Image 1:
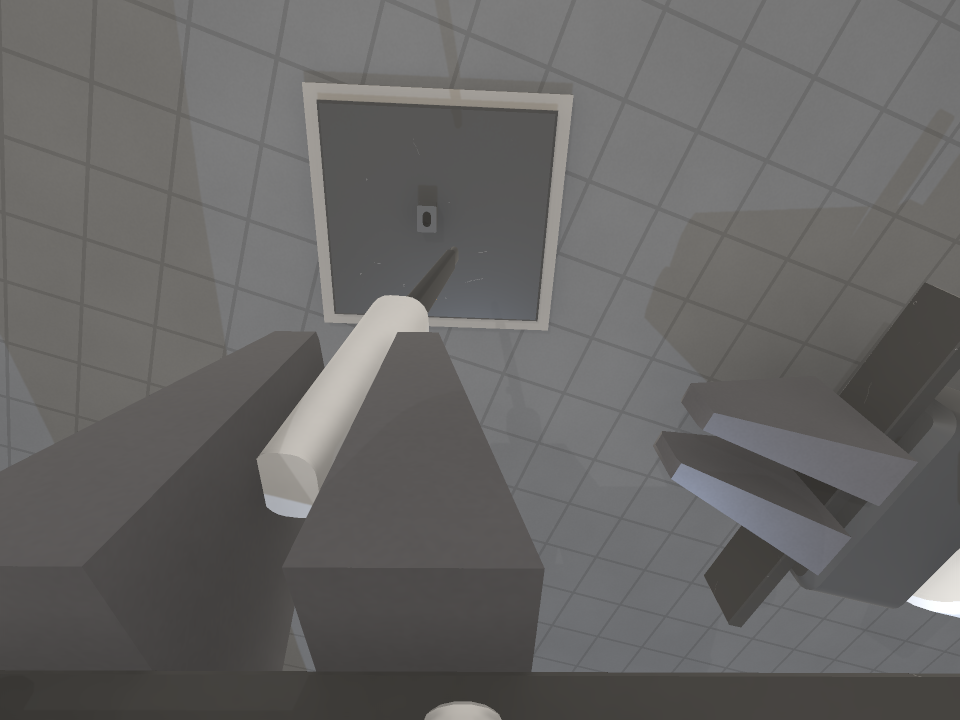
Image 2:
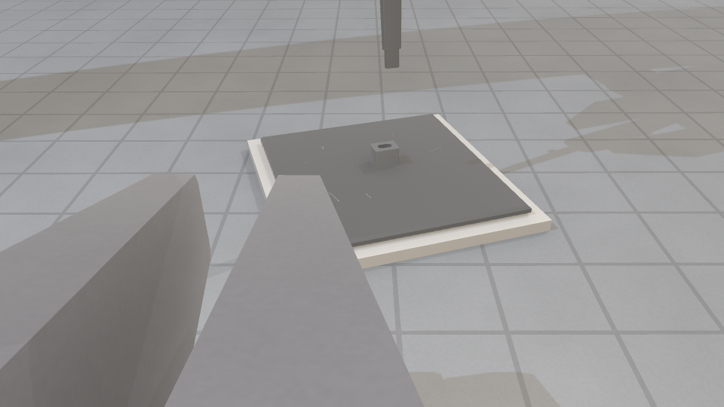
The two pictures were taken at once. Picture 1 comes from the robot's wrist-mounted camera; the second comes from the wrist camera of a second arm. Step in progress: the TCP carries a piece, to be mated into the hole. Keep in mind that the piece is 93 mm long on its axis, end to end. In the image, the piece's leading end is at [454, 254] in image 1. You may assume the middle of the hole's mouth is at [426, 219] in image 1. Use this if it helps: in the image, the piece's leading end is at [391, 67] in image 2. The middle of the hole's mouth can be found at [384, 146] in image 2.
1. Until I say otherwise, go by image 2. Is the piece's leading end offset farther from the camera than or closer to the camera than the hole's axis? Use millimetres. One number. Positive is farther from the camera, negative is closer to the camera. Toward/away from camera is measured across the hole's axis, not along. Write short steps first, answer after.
Image 2: tip at [391, 67], hole at [384, 146]
Image 1: tip at [454, 254], hole at [426, 219]
Let g be the gap along the axis, d the offset away from image 2's camera, and s the offset to the right in image 2
s ≈ 1.6 mm
In image 2 it looks 21.5 mm out along the axis: 0.89 g + 0.45 d = 21.5
In image 1 it looks 9.4 mm across the axis (right is positive): -1.0 d + 0.05 s = 9.4
Solving: g = 28.9 mm, d = -9.3 mm
So: -9.3
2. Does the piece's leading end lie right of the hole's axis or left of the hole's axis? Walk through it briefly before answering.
Tip at [391, 67], hole at [384, 146]
Gap along the axis ≈ 28.8 mm
Pushed straight in, it lands at [389, 160]
Its miss has a component of 5.3 px right
Scale that way ≈ 3.24 px/mm
Offset = 5.3 / 3.24 = 1.6 mm
So: Right
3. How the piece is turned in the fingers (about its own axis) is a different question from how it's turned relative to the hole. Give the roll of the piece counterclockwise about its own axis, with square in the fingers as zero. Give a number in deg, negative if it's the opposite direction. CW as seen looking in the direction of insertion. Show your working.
Across its tip, its midline runs from [384, 68] to [399, 66]
Square in the fingers, that would run from [384, 68] to [399, 66]
So it's rolled about 0°
So: 0
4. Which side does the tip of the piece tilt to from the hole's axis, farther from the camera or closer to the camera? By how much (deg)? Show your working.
If it were straight, the piece would be seen about 71° from end-on
It's seen about 80° from end-on
Its rear end leans 80 - 71 = 9° farther from the camera, so its tip points closer to the camera
So: Closer, 9°
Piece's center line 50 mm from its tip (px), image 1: [399, 331]
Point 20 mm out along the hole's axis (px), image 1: [421, 237]
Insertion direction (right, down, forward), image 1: [-0.01, -0.46, 0.89]
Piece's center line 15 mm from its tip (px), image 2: [390, 10]
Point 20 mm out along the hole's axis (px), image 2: [385, 85]
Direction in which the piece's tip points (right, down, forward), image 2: [0.04, 0.92, 0.40]
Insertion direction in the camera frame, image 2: [0.00, 0.84, 0.54]
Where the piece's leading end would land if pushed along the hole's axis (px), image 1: [457, 226]
